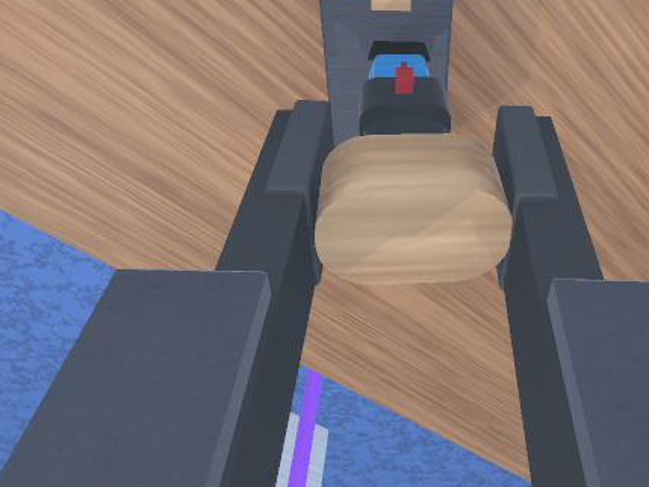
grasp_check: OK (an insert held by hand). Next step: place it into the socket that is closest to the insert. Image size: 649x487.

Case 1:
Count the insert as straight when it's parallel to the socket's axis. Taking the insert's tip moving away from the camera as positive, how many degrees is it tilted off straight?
3°

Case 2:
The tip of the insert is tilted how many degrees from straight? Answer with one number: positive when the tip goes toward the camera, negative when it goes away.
-3°

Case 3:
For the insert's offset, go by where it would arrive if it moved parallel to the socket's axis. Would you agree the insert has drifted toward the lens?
No

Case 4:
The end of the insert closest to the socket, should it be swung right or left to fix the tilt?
It should be swung right.
